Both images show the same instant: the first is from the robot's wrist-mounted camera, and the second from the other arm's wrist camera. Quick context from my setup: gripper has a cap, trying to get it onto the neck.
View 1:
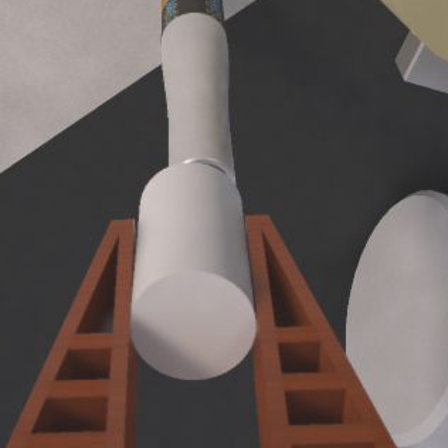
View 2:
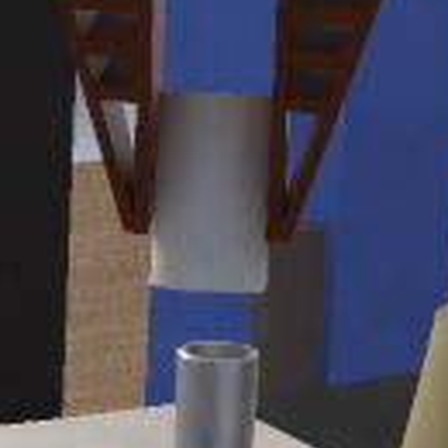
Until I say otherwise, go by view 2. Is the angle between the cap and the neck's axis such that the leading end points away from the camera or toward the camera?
toward
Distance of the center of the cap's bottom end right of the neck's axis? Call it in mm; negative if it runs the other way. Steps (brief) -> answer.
Leading end at (207, 287), neck at (218, 350)
Gap along the axis ≈ 8.7 mm
Pushed straight on, it lands at (204, 344)
Its miss has a component of 13.9 px left
Scale that way ≈ 6.78 px/mm
Offset = 13.9 / 6.78 = 2.1 mm
Final answer: -2.1
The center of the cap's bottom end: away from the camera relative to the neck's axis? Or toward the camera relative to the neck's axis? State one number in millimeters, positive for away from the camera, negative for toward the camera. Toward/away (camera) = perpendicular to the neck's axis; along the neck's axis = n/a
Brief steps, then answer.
View 2: leading end at (207, 287), neck at (218, 350)
View 1: leading end at (190, 207), neck at (202, 185)
Let g be the gap along the axis, d the offset away from view 2's camera, and s the offset to the right in view 2
s ≈ -2.1 mm
In view 2 it looks 9.2 mm out along the axis: 0.97 g + 0.26 d = 9.2
In view 1 it looks 3.4 mm out along the axis: 0.65 g - 0.76 d - 0.02 s = 3.4
Solving: g = 8.7 mm, d = 3.0 mm
Final answer: 3.0
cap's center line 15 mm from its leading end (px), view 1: (191, 263)
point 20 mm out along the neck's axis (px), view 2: (225, 217)
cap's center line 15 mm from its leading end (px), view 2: (212, 186)
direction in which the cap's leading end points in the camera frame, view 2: [-0.05, 1.00, 0.02]
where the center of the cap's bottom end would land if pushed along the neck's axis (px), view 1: (189, 173)
